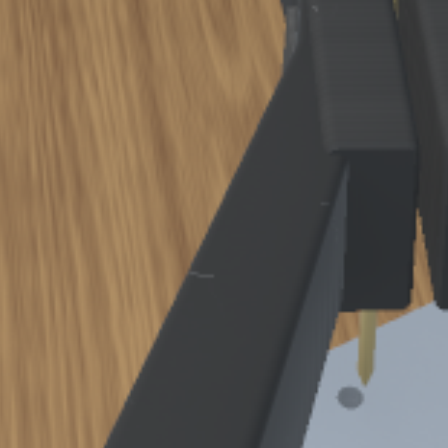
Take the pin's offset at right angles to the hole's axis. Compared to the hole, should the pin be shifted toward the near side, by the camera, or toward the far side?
Toward the near side, 1 mm.
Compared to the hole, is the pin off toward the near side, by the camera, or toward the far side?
Toward the far side, 1 mm.
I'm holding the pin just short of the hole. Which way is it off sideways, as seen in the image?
Right.
